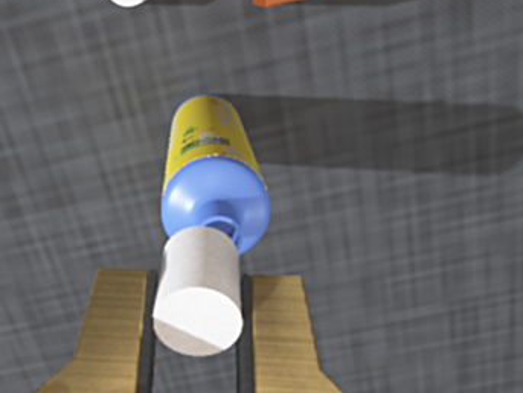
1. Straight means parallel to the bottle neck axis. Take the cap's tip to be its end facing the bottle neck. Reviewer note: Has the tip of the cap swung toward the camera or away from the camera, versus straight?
The tip has swung 7° toward the camera.

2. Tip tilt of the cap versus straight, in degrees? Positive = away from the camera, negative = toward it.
-7°

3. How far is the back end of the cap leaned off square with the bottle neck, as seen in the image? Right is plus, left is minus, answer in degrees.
-3°

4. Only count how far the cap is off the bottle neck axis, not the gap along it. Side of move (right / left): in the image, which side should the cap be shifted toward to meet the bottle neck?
Right

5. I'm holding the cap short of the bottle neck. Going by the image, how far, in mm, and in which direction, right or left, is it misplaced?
3.9 mm, left
